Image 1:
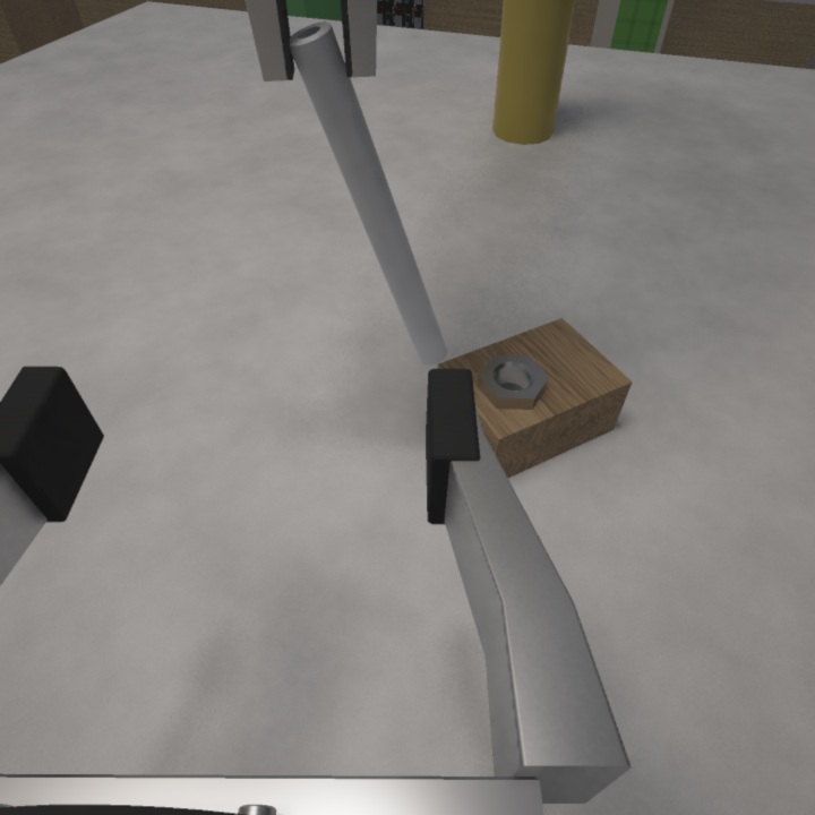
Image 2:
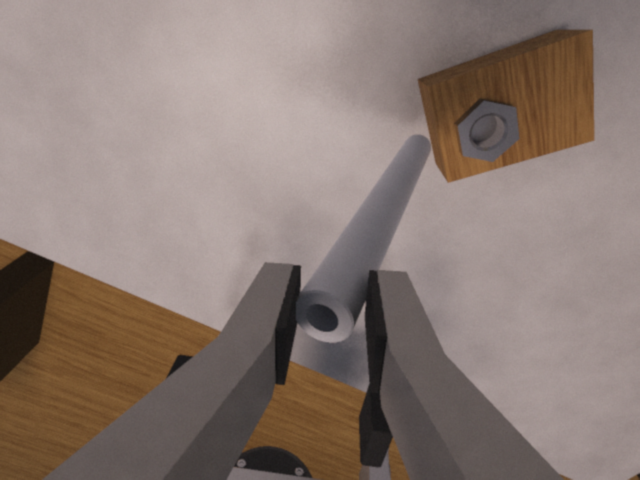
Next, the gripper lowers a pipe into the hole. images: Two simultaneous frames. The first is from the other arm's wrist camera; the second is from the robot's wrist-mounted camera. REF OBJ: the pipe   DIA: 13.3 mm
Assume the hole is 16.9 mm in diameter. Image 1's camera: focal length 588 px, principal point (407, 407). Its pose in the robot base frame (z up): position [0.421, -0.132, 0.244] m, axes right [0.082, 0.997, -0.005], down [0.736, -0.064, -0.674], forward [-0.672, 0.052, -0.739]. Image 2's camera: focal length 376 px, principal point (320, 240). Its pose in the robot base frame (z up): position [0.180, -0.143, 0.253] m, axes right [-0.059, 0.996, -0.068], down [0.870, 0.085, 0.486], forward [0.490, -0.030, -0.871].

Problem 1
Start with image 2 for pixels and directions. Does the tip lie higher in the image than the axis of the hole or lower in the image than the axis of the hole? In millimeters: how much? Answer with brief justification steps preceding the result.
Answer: Tip at (417, 148), hole at (488, 132)
Gap along the axis ≈ 22.3 mm
Pushed straight in, it lands at (410, 136)
Its miss has a component of 5.6 px down in the image
Scale that way ≈ 1.91 px/mm
Offset = 5.6 / 1.91 = 2.9 mm
Answer: lower, 2.9 mm

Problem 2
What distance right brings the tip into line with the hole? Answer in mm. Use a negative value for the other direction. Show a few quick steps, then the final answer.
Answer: Tip at (417, 148), hole at (488, 132)
Gap along the axis ≈ 22.3 mm
Pushed straight in, it lands at (410, 136)
Its miss has a component of 77.1 px left
Scale that way ≈ 1.9 px/mm
Offset = 77.1 / 1.9 = 40.6 mm
Answer: 40.6

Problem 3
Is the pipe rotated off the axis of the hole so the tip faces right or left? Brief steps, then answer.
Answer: Tip at (417, 148)
50 mm back along its center line: (398, 182)
If it were straight, that would be at (438, 184)
The difference has a component of 39.1 px left
At about 2.68 px/mm, that's 39.1 / 2.68 = 14.6 mm
Its tail end leans asin(14.6 / 50) = 17° that way, so its tip points right
Answer: right
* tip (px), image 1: (433, 354)
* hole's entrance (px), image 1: (513, 375)
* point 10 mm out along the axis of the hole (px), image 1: (516, 360)
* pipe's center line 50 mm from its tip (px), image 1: (398, 265)
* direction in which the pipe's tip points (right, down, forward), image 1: [0.29, 0.61, 0.74]
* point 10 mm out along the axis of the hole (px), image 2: (495, 137)
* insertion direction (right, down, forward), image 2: [0.07, -0.49, 0.87]
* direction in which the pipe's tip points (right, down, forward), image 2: [0.36, -0.46, 0.81]
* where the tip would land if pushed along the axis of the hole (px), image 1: (431, 389)

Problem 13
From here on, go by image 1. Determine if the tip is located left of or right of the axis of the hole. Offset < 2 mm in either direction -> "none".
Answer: left
